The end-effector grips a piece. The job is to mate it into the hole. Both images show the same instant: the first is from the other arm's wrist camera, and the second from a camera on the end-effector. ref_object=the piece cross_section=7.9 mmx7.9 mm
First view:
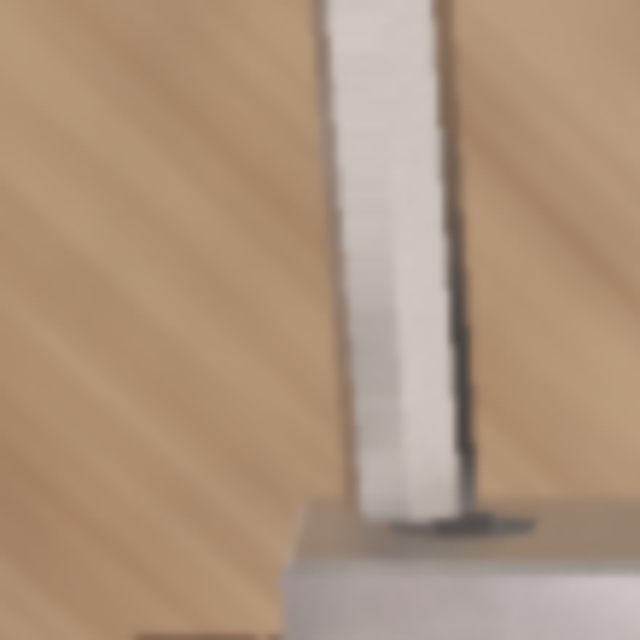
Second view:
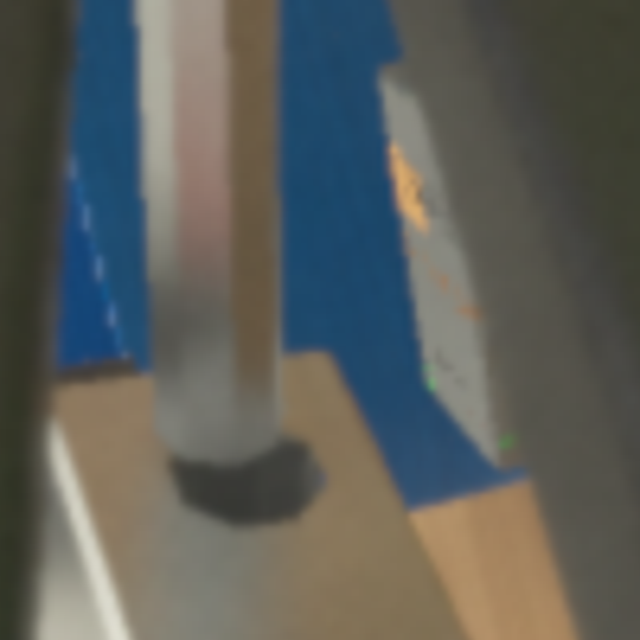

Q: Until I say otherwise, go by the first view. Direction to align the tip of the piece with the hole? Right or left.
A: right
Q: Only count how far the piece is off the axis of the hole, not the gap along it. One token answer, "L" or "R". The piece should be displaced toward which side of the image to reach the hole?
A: R
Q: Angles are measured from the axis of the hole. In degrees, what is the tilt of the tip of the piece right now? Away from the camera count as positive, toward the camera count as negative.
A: +1.6°
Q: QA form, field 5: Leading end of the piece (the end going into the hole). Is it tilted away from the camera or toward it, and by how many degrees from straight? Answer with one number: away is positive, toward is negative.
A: 1.6°
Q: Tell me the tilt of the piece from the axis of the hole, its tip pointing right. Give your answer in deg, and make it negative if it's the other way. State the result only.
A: 3.2
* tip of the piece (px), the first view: (412, 506)
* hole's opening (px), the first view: (464, 523)
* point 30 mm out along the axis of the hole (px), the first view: (467, 35)
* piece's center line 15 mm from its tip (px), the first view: (397, 268)
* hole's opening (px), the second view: (246, 472)
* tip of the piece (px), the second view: (219, 423)
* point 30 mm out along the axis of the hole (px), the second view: (258, 71)
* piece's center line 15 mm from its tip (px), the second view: (213, 224)
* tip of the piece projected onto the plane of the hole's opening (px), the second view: (218, 439)
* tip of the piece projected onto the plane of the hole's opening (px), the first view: (412, 526)
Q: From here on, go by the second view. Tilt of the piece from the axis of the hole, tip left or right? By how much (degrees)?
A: 2.4° right
